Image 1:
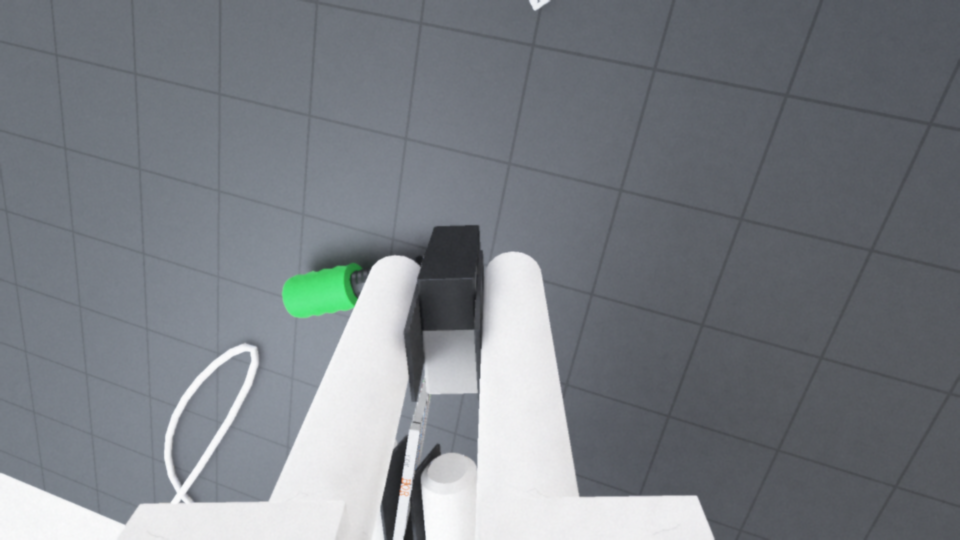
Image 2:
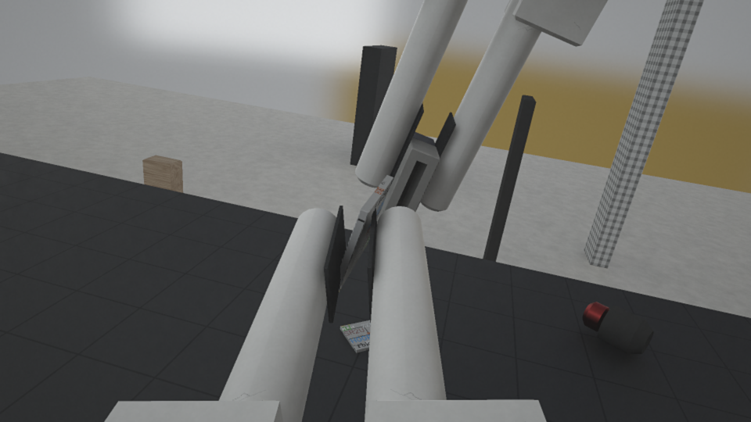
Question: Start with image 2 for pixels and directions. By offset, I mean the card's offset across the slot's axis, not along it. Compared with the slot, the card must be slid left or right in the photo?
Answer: Right
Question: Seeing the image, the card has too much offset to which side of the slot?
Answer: The left
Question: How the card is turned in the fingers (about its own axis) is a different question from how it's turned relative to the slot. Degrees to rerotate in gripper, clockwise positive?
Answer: -22°
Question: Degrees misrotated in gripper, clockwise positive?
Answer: +22°
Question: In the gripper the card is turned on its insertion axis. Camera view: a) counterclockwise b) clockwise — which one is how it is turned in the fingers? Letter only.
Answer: b
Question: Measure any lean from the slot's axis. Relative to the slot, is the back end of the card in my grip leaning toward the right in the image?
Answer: No
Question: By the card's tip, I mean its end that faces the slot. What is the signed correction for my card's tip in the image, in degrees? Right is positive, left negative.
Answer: -11°
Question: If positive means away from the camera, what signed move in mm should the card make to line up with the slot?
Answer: +0.8 mm
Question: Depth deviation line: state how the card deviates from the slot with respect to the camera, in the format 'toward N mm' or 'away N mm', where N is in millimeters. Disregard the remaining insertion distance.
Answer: toward 0.8 mm
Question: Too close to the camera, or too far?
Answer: Too close.
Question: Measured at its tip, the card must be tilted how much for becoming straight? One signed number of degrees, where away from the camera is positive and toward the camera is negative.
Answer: -5°
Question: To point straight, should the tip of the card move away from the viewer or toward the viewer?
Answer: toward
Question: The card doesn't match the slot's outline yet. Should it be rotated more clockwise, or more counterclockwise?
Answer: It should be rotated more clockwise.
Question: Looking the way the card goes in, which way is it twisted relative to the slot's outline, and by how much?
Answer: Counterclockwise, 2°
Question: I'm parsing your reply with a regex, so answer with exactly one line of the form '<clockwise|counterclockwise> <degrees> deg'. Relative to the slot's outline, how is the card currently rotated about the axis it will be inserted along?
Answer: counterclockwise 2 deg
